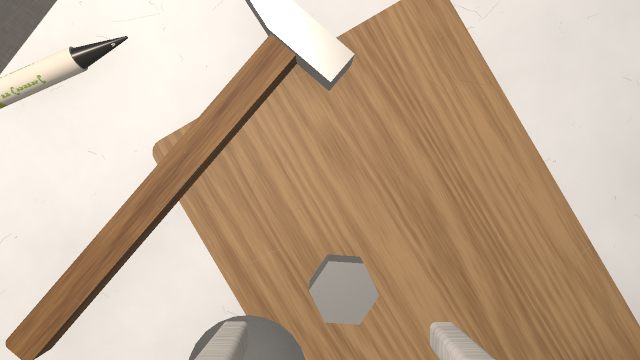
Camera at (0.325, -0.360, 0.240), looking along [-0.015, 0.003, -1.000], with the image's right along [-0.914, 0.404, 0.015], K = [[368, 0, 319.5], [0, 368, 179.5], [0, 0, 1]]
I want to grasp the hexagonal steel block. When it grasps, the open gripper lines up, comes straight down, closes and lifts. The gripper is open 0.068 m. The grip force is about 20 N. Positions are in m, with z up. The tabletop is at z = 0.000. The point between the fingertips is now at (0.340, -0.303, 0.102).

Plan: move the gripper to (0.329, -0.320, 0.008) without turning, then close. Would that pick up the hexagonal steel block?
No

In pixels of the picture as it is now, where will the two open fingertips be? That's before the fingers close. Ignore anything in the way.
(280, 241) and (387, 241)

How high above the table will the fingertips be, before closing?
0.008 m

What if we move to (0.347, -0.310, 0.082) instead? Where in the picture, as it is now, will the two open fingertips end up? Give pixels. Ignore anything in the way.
(235, 306) and (393, 307)
